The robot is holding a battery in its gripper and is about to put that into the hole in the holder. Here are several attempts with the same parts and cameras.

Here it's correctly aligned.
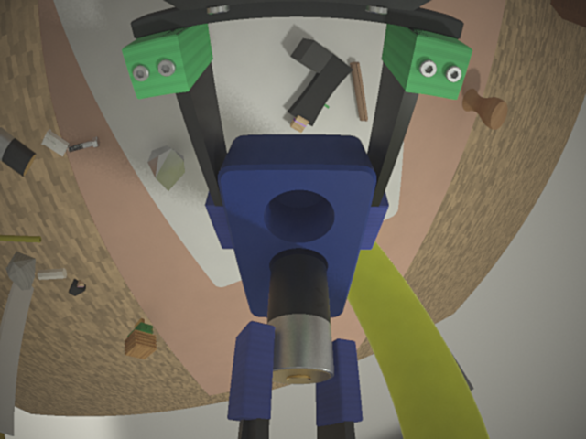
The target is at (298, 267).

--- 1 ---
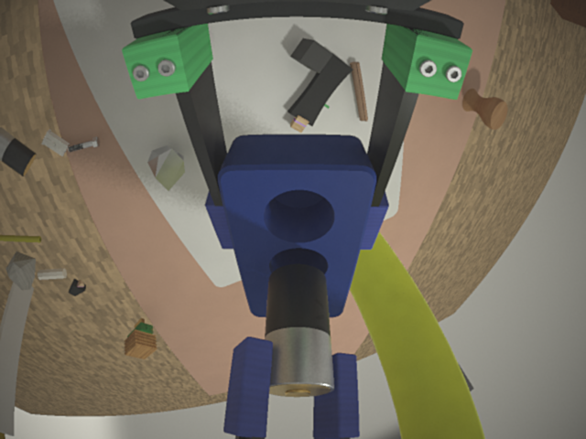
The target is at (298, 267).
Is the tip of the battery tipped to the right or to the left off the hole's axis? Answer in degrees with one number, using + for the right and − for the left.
0
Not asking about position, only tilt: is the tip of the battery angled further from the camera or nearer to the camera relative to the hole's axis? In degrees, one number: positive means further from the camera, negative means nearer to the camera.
0

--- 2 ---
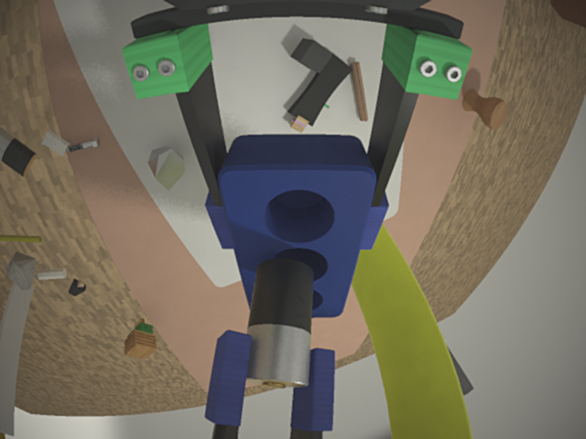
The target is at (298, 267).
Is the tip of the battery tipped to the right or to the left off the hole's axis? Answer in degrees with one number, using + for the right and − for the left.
3
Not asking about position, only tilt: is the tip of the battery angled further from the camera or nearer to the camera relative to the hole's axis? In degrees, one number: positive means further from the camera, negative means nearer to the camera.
-7

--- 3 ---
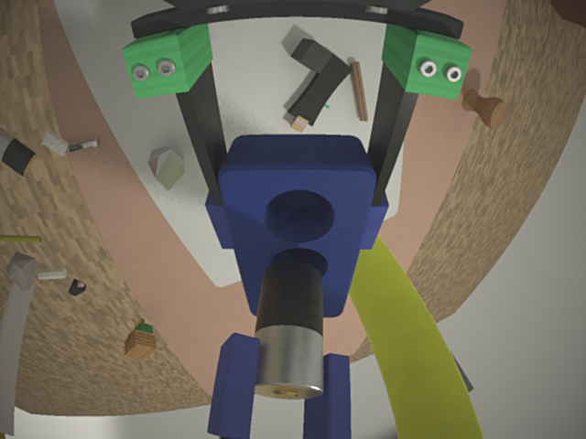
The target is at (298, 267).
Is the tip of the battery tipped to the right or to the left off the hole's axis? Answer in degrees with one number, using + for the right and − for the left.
2
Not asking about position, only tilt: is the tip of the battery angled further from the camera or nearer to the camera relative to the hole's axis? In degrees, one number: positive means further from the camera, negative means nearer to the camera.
1

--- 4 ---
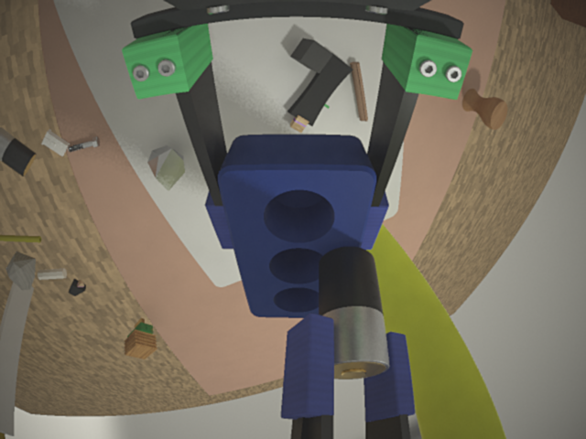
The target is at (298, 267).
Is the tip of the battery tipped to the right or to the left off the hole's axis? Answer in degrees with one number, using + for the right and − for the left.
3
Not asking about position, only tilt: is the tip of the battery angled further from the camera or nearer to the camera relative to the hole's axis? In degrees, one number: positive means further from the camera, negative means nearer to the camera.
0

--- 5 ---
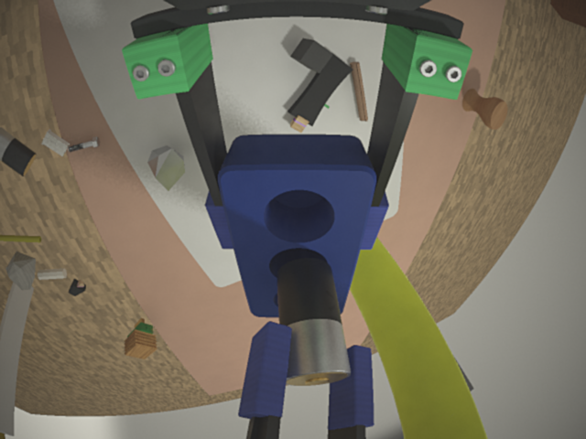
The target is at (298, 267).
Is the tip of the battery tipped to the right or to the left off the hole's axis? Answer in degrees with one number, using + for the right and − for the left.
-5
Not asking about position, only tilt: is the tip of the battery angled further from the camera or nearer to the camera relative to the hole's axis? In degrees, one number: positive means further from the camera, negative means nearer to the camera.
-3

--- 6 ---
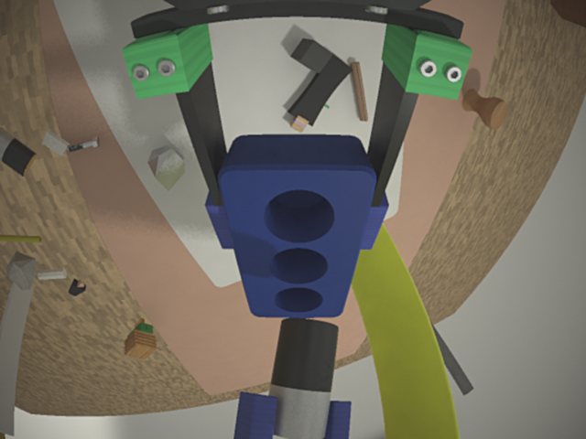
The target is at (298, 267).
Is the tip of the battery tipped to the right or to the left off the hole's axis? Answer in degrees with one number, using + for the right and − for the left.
9
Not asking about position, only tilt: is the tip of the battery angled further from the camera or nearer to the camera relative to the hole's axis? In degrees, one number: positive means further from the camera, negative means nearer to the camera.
-14

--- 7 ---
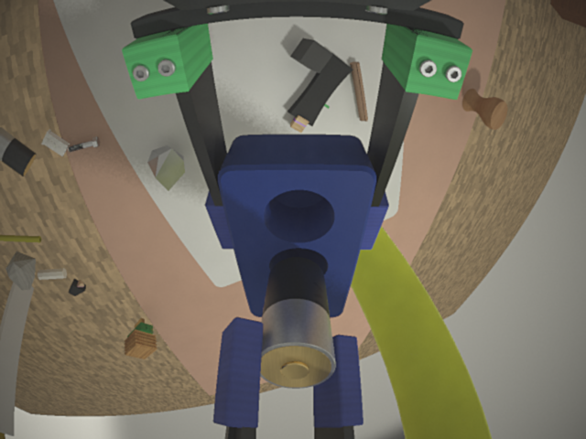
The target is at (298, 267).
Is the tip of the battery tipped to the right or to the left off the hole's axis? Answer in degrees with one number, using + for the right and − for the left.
0
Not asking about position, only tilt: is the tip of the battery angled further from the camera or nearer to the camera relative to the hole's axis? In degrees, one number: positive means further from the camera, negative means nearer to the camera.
20
